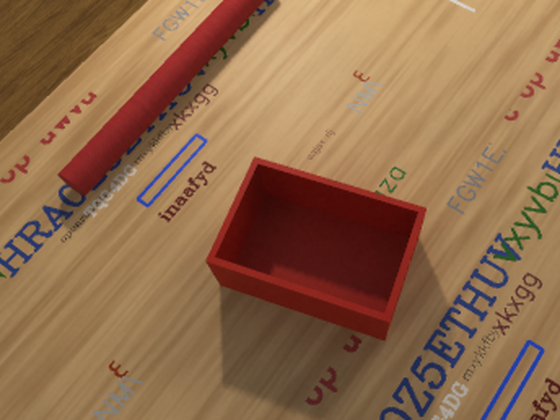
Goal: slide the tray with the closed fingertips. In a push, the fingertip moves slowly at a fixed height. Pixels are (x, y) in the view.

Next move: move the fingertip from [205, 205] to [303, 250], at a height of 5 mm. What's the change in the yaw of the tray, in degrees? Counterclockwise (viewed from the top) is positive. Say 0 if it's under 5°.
0
